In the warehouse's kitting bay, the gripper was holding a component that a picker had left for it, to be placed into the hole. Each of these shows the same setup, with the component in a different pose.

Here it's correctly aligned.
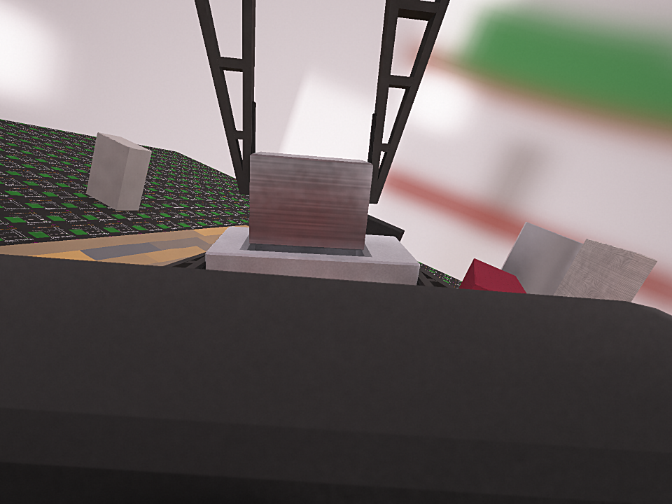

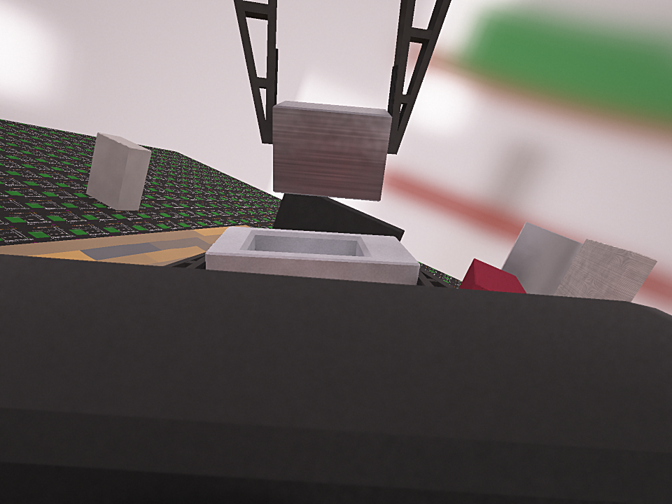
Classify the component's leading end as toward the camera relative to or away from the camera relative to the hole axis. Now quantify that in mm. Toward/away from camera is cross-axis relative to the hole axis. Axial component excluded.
away, 15.4 mm
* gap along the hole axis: 23.5 mm

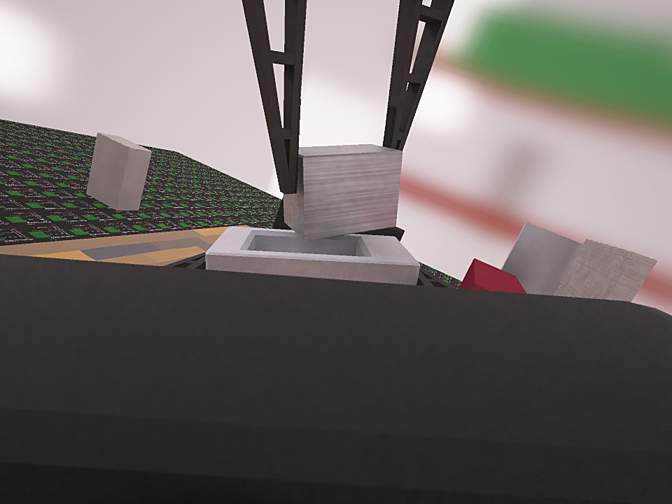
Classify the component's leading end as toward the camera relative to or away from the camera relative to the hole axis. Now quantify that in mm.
away, 14.7 mm
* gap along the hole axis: 5.9 mm

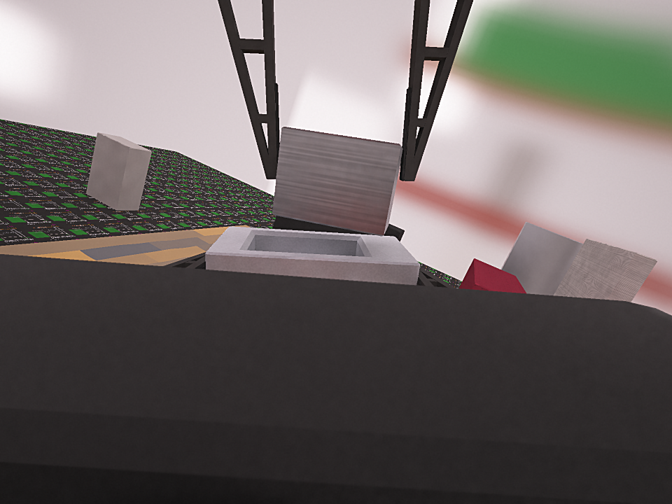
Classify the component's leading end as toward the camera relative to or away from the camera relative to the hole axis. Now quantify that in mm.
away, 0.4 mm
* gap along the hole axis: 10.7 mm

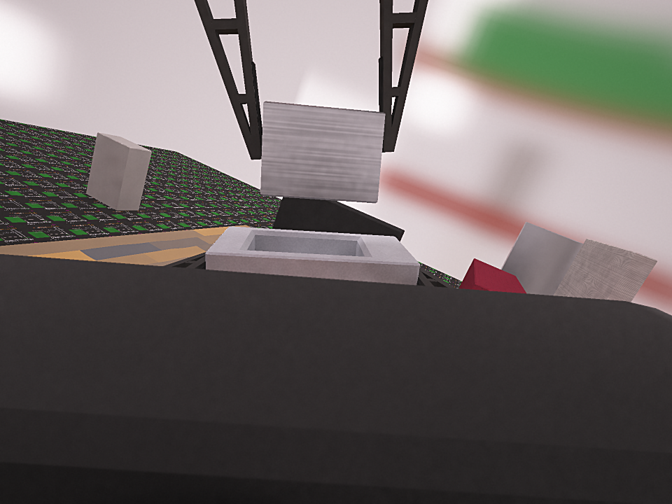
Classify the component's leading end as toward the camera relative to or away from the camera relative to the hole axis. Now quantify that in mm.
away, 2.0 mm
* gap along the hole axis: 20.2 mm

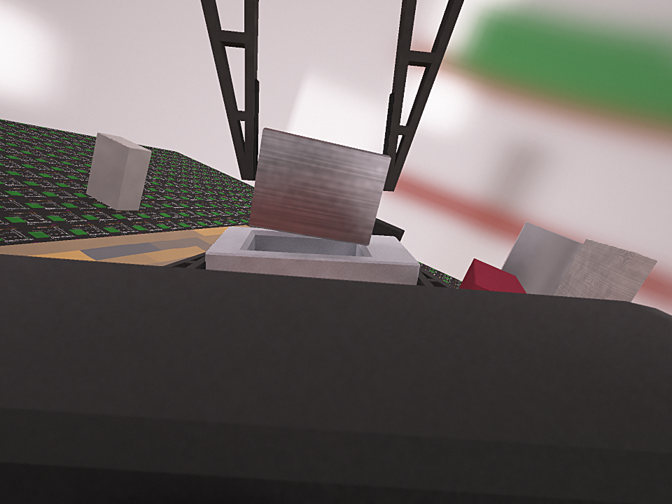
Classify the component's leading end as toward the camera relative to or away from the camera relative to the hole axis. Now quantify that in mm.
toward, 8.3 mm
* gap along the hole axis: 8.8 mm

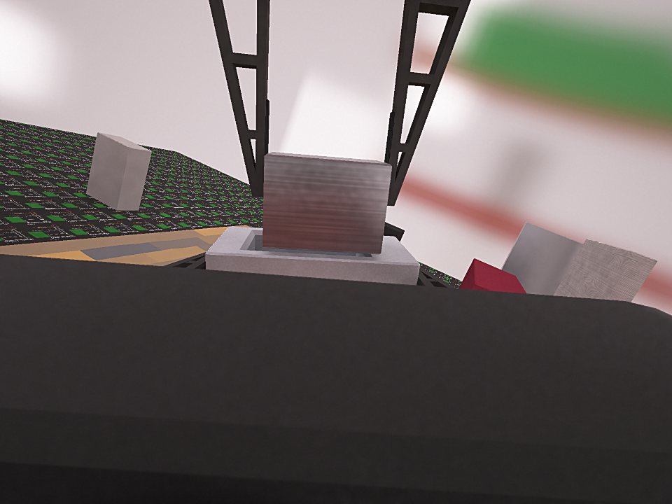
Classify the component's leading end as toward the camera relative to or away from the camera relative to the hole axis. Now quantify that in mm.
toward, 6.1 mm
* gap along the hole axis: 2.0 mm

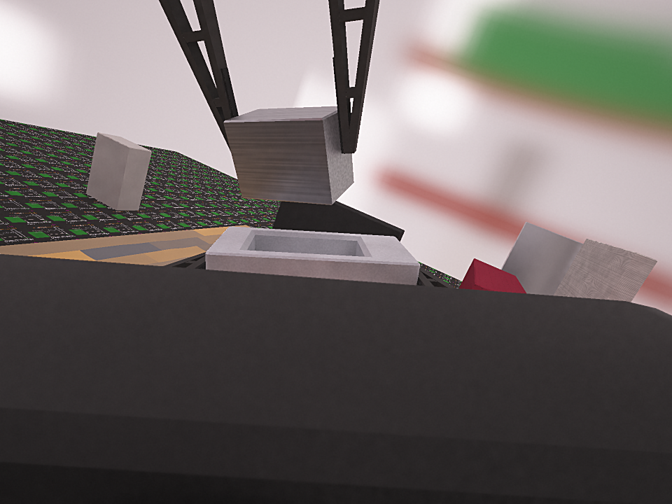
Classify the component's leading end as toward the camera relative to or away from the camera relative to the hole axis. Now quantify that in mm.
away, 19.4 mm
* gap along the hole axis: 20.6 mm
